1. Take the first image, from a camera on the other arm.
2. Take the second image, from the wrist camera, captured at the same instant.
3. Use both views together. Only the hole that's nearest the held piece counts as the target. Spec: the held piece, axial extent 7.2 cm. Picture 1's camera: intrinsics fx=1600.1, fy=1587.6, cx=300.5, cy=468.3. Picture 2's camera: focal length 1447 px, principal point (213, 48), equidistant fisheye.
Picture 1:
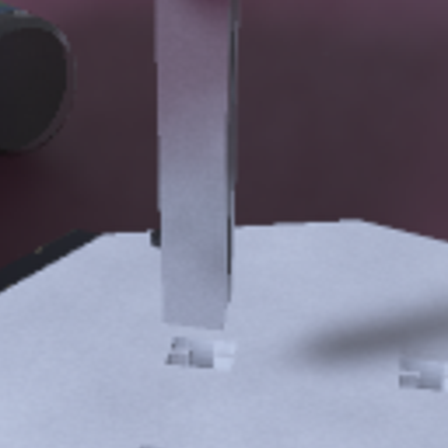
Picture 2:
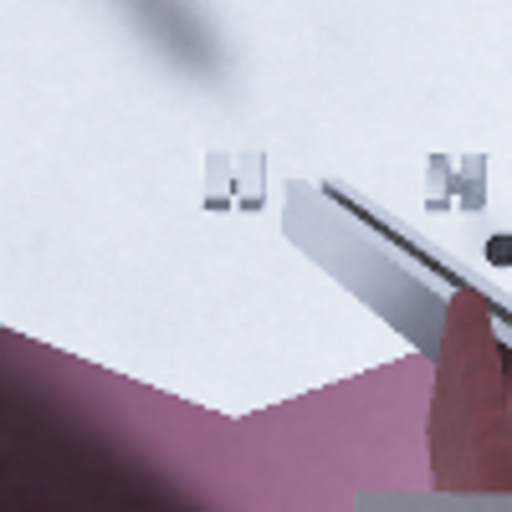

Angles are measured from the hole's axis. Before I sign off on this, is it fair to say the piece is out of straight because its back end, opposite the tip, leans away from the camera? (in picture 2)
Yes
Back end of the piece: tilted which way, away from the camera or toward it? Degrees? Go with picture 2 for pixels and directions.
Away from the camera, 2°
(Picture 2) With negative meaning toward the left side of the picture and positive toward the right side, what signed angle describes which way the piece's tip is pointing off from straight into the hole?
-19°
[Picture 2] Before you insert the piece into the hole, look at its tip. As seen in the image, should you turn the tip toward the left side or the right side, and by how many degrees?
The right side, 19 degrees
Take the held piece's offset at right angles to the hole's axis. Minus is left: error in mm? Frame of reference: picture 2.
9.6 mm
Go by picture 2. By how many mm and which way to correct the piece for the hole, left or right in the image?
9.6 mm left
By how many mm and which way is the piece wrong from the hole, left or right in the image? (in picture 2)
9.6 mm right
